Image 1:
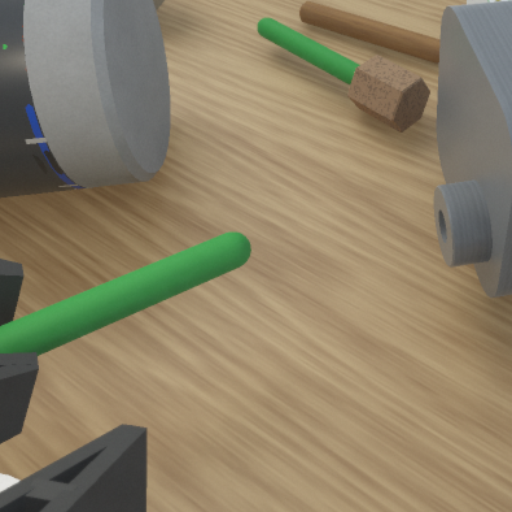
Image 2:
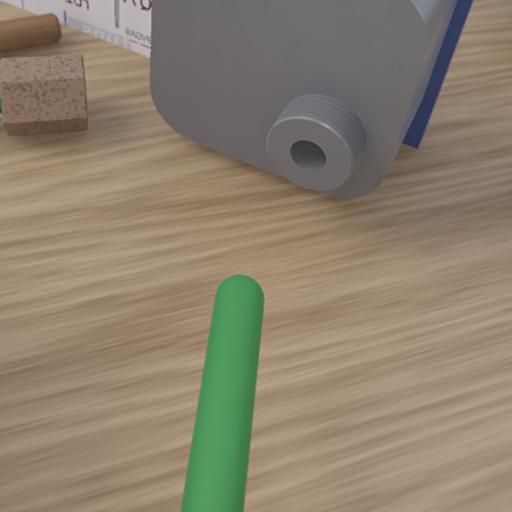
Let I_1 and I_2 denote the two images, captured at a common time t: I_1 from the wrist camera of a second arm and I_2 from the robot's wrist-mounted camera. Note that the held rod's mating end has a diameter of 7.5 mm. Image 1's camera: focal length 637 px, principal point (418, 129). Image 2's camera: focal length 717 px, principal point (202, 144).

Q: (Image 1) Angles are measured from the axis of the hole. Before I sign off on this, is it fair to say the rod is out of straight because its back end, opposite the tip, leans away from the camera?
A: No
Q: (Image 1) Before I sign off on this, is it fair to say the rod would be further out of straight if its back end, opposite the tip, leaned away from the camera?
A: No
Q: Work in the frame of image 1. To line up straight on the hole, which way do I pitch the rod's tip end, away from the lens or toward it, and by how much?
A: Toward the lens, 12°
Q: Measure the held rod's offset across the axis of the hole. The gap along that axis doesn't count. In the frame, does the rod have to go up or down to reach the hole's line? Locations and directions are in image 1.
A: It has to go down in the frame.
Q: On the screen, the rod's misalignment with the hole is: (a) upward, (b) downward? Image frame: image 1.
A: (a) upward
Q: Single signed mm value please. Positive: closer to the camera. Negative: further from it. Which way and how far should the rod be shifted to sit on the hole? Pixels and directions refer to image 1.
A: -9.2
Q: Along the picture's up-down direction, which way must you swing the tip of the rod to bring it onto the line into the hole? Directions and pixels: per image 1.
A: Downward
